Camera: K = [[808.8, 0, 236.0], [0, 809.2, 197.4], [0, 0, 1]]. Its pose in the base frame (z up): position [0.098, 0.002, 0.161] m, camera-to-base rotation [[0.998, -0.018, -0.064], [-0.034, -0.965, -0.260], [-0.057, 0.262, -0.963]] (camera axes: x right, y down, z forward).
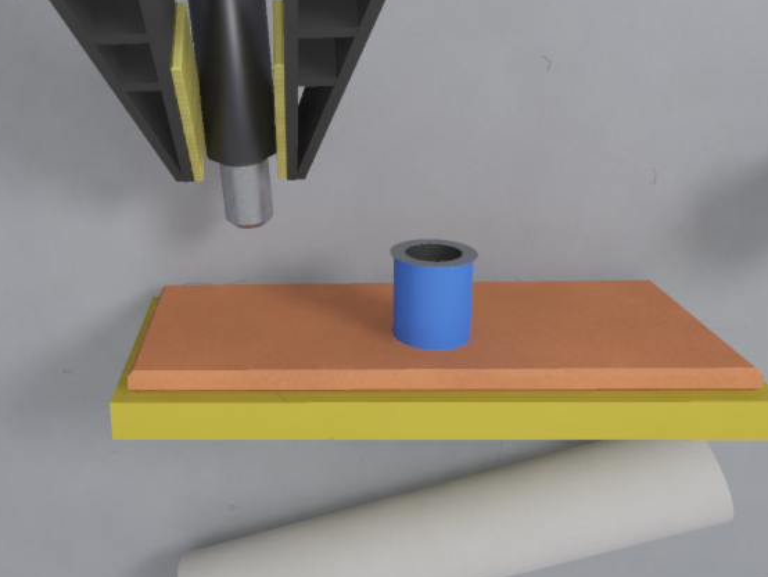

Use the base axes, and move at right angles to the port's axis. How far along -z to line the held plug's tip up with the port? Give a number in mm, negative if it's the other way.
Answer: -13.6
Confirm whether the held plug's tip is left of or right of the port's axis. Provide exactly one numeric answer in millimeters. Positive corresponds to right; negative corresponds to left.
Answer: -32.6
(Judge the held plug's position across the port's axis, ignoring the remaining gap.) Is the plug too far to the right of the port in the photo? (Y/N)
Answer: N
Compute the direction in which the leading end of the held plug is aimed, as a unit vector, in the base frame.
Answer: [0.06, -0.99, -0.11]
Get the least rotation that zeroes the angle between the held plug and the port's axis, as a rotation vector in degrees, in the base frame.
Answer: [-6, 0, -4]
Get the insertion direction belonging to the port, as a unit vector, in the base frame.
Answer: [0.00, -1.00, 0.00]
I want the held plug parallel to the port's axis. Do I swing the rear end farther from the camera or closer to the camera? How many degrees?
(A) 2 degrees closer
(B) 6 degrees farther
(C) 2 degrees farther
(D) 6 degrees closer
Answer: B
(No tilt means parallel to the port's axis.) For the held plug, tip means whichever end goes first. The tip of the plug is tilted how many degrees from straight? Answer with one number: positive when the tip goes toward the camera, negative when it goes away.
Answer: -6°
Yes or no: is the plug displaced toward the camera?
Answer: No
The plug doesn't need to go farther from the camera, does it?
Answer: No, it doesn't.
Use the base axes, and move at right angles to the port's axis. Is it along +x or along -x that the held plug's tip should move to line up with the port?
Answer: +x
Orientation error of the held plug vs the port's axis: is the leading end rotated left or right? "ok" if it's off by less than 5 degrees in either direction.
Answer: ok
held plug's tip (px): (250, 222)
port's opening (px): (433, 252)
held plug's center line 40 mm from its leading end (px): (227, 7)
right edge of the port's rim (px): (462, 252)
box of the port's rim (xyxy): [404, 243, 462, 262]
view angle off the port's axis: 71 degrees
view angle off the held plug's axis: 67 degrees
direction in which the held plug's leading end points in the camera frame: [0.10, 0.93, 0.36]
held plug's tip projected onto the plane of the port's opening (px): (250, 231)
